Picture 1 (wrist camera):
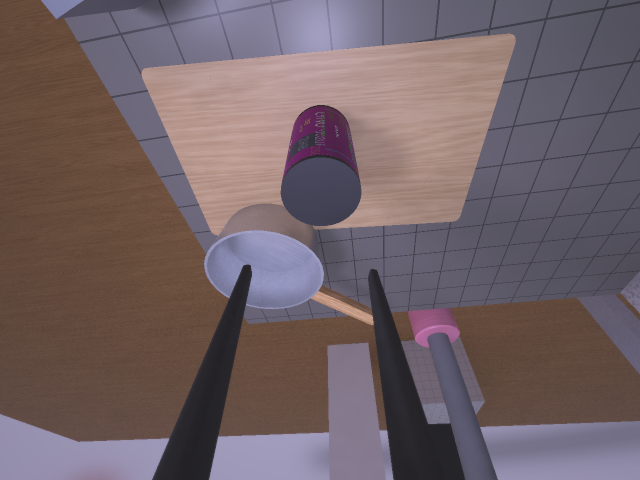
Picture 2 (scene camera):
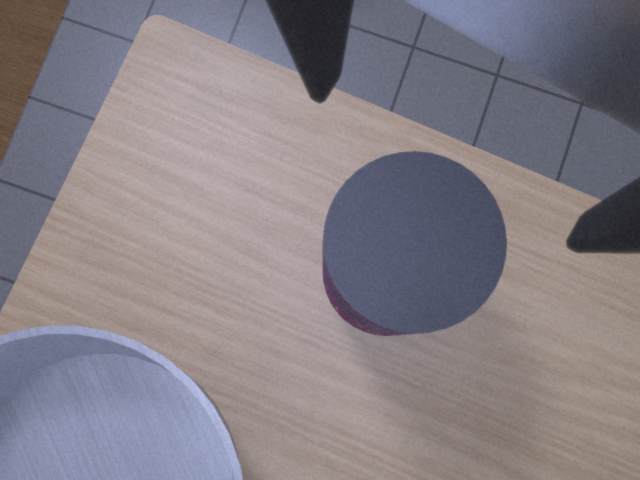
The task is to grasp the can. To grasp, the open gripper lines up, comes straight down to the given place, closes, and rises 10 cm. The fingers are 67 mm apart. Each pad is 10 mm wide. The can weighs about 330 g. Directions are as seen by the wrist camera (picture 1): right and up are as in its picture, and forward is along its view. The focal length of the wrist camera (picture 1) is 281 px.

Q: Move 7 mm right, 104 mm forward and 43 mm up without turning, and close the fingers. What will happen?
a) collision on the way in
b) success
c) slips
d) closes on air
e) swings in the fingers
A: c

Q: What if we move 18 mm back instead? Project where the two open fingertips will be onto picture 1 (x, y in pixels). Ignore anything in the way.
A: [242, 273] and [375, 278]

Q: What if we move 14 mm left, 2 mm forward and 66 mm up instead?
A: [228, 154] and [344, 160]

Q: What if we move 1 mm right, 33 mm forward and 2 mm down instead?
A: [265, 268] and [362, 271]

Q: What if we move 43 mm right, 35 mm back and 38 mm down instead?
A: [329, 363] and [478, 367]
